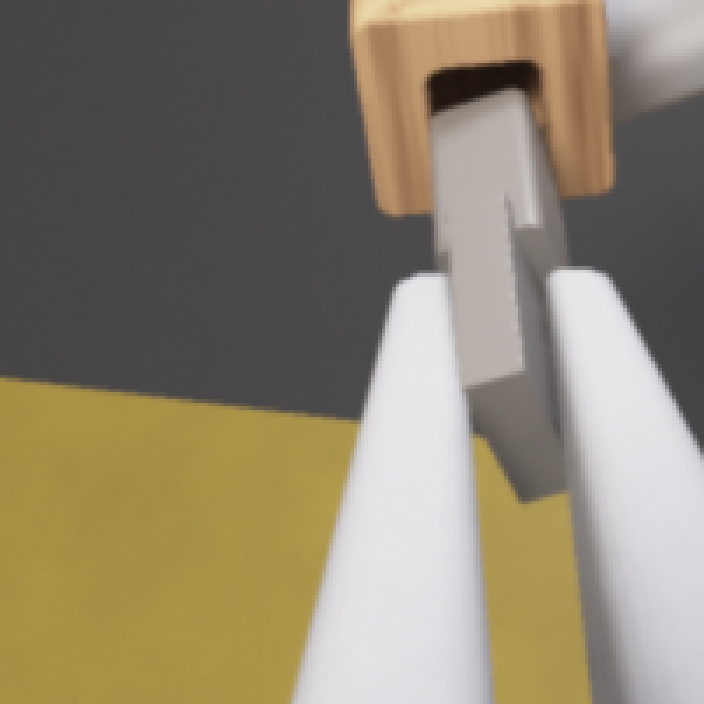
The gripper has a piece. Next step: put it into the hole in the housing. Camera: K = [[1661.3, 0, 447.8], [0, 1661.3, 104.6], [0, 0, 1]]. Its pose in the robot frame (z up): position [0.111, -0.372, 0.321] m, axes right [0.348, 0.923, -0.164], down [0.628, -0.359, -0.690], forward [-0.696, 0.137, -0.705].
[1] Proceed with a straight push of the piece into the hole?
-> No. Roll the piece 15.3 degrees clockwise, as seen from its rear end. Then guide it straight in.
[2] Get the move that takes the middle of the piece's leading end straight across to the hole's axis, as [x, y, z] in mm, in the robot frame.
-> [-0.1, 0.0, 0.5]
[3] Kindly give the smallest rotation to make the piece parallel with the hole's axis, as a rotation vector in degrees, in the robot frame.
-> [0, 0, 0]
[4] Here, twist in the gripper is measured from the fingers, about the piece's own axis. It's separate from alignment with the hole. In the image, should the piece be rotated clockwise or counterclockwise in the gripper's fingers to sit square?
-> clockwise
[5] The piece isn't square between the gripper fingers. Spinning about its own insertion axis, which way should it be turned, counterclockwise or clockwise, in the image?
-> clockwise
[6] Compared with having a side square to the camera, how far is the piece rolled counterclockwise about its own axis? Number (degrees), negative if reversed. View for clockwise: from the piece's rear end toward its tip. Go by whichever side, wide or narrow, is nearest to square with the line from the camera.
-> +15.4
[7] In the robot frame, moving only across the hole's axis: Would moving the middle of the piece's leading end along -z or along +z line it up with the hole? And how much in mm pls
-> 0 mm
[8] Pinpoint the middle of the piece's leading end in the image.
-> (490, 137)
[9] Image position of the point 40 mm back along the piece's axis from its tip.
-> (521, 430)
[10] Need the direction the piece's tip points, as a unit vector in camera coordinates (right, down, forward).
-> [-0.04, -0.60, 0.80]
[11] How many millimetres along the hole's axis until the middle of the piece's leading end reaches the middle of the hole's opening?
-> 4 mm
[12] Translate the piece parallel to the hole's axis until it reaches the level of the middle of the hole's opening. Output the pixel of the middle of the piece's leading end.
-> (488, 116)
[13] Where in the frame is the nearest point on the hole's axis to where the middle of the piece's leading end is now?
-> (490, 134)
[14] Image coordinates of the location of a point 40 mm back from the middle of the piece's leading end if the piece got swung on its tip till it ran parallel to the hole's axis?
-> (522, 429)
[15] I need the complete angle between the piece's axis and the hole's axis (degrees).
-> 0.3 degrees
